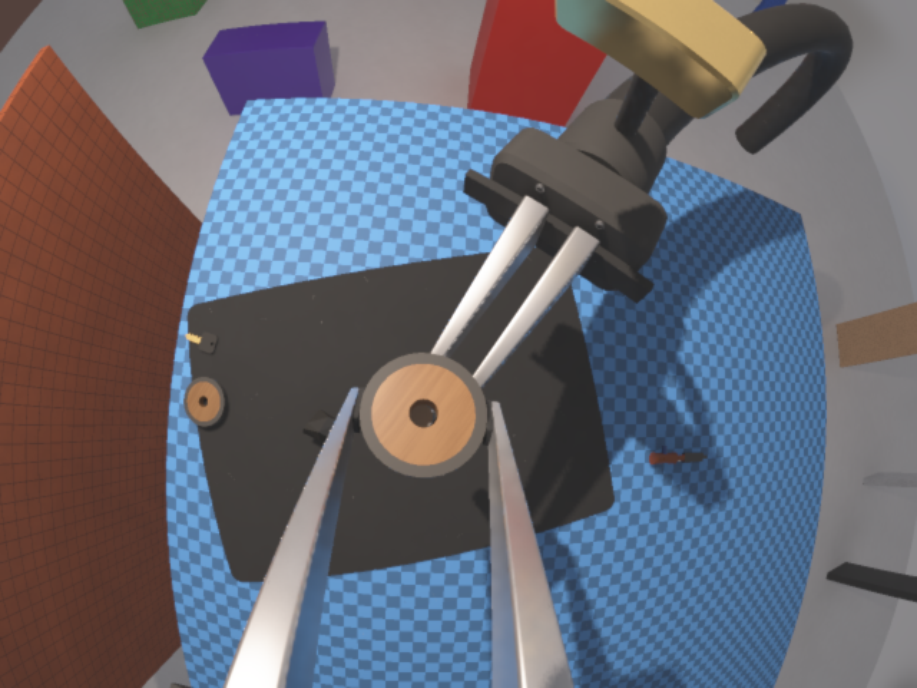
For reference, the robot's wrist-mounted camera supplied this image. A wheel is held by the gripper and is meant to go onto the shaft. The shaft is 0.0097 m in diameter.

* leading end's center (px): [423, 418]
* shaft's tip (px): [420, 416]
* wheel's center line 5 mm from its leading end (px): [423, 415]
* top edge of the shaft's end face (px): [420, 404]
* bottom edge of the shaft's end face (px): [420, 428]
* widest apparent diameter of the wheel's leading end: 120 px
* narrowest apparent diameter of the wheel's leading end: 116 px
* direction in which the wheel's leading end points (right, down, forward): [-0.10, 0.37, 0.92]
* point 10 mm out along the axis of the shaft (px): [418, 414]

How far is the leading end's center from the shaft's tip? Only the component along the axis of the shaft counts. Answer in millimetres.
Unclear when looking along the axis: about 0 to 10 mm. A side view would settle it.
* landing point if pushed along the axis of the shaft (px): [423, 419]

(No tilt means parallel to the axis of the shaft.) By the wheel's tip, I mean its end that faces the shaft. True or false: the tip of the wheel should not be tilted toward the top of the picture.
False

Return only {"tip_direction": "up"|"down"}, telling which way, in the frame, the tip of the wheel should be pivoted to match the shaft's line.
{"tip_direction": "up"}

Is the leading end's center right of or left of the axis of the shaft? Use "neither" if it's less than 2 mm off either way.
neither

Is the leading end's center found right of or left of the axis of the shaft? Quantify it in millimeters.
1.3 mm right

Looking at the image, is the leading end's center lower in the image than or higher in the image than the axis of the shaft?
lower

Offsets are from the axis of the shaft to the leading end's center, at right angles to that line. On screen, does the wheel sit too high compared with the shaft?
No
